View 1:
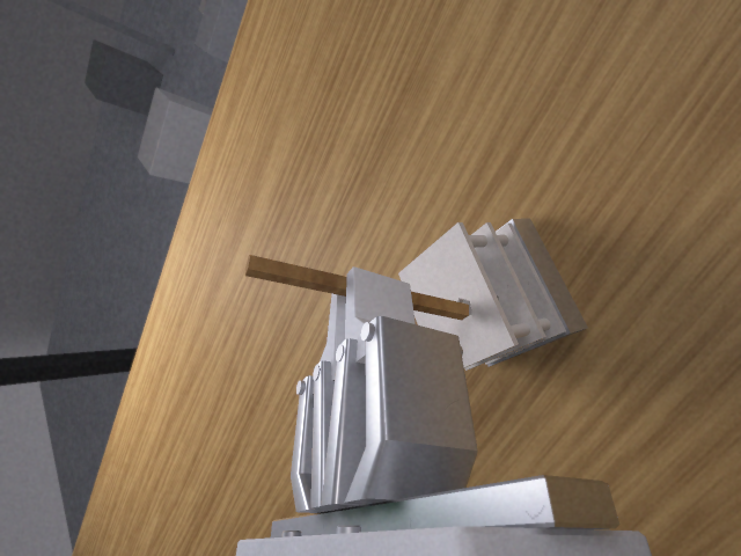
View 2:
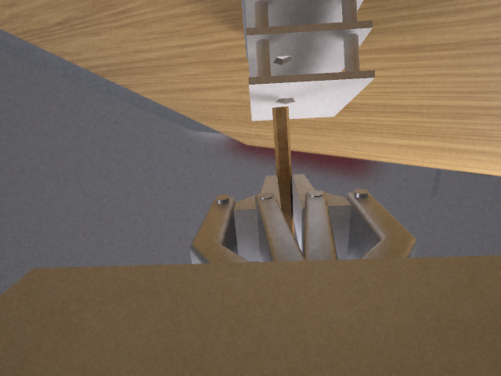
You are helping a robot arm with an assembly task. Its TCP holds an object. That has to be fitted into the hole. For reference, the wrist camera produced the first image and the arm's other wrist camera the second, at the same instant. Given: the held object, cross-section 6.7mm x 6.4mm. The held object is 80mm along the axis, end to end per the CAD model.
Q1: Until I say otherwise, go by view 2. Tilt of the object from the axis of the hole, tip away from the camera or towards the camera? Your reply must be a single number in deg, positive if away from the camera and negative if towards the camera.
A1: -19

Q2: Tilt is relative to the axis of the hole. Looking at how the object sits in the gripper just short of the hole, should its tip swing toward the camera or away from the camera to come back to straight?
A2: Its tip should swing 19° away from the camera.

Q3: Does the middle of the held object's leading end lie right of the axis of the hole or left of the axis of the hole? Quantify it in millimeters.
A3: 2.1 mm left

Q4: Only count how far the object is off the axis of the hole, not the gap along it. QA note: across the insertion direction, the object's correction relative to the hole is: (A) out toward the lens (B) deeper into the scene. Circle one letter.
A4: B

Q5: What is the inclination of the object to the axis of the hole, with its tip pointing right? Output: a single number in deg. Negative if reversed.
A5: 0

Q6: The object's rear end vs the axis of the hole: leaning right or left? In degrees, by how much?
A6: 0 deg

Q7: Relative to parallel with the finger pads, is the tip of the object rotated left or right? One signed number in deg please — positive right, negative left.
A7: -2
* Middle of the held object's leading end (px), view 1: (464, 311)
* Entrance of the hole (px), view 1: (463, 308)
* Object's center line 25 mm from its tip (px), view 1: (407, 298)
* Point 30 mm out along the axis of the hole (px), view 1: (403, 318)
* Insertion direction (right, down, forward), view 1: [0.82, -0.07, 0.57]
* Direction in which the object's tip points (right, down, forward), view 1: [0.89, 0.21, 0.40]
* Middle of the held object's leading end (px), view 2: (280, 107)
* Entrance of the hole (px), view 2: (285, 101)
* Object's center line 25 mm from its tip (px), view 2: (283, 166)
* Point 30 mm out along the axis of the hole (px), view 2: (288, 173)
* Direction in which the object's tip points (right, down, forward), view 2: [-0.09, -0.94, -0.32]
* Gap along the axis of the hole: 2.8 mm
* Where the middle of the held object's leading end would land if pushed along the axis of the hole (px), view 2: (280, 100)
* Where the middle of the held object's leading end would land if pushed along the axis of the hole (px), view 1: (469, 310)
